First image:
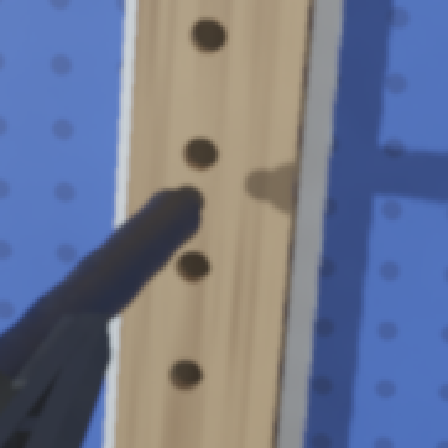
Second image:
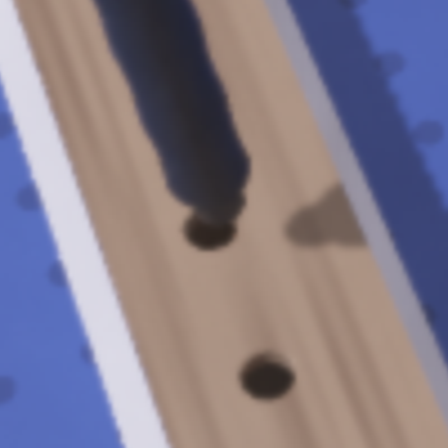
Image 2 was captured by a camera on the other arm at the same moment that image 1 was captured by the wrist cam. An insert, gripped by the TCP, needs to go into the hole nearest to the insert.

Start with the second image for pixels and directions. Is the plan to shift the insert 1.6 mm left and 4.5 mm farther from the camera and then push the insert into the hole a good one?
Not yet. Swing the insert's rear end 6° right and 2° farther from the camera, pivoting on its tip. Then make that move, and slide it straight in.
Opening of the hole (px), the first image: (201, 154)
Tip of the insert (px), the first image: (189, 200)
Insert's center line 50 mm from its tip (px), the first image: (61, 326)
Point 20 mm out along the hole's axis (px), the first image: (172, 190)
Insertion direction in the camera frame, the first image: [0.01, -0.24, 0.97]
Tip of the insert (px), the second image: (220, 204)
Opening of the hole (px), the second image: (211, 227)
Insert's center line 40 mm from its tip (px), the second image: (145, 8)
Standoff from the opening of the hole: 11.2 mm
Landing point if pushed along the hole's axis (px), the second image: (230, 255)
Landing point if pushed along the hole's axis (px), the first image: (204, 180)
